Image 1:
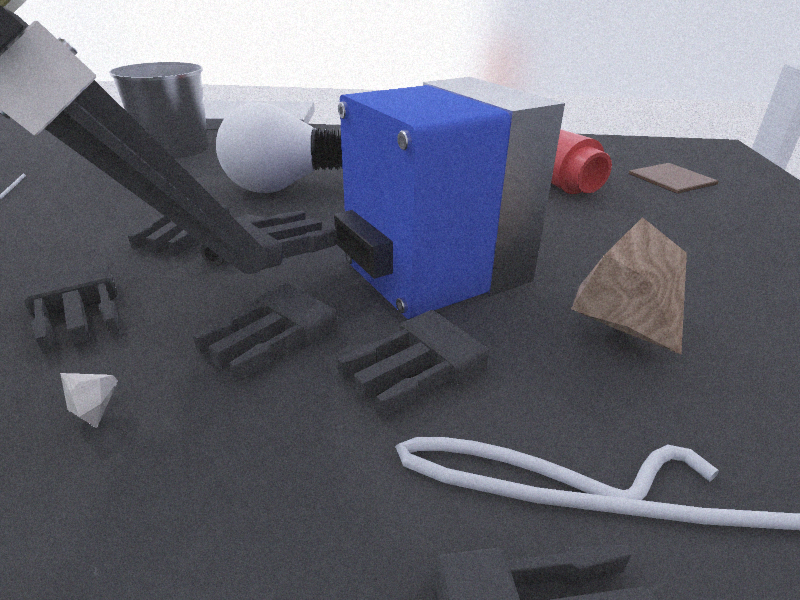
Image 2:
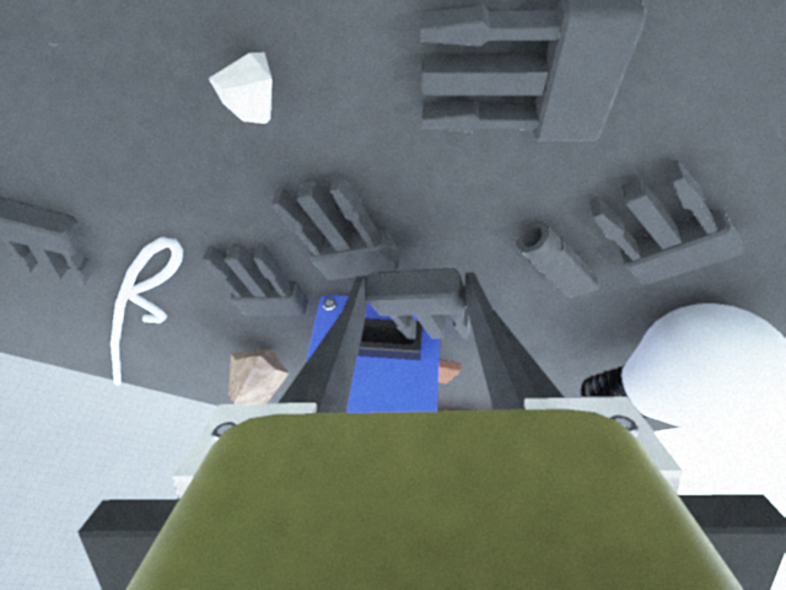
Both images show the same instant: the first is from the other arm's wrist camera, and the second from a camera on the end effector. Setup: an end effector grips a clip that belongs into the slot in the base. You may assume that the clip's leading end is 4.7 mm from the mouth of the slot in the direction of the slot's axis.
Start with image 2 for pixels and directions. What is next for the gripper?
Swing the clip's tail end 14 deg right and 6 deg to the far side, pivoting on its tip. Move the clip 25.2 mm left and 2.5 mm to the far side. Then push it straight in.

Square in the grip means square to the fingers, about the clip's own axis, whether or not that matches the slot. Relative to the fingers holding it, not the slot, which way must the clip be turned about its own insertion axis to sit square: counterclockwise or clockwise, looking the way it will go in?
Counterclockwise
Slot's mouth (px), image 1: (352, 245)
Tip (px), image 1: (318, 227)
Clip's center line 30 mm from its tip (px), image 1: (261, 240)
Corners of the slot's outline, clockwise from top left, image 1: (336, 222), (369, 250), (369, 269), (337, 240)
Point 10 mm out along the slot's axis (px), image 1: (331, 250)
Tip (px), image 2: (438, 329)
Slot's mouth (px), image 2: (380, 333)
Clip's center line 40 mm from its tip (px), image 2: (414, 290)
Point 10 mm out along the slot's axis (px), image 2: (378, 322)
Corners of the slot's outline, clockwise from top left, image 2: (347, 322), (415, 326), (414, 345), (344, 340)
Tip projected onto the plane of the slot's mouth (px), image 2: (438, 334)
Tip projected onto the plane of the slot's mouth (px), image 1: (327, 225)

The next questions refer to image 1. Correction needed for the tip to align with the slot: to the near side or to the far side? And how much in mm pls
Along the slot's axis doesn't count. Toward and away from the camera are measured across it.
Near side, 22.8 mm

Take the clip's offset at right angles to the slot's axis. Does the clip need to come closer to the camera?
Yes.

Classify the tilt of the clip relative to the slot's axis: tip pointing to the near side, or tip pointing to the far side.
Far side

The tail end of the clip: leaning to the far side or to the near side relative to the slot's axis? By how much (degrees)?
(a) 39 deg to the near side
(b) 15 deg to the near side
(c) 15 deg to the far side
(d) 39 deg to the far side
b
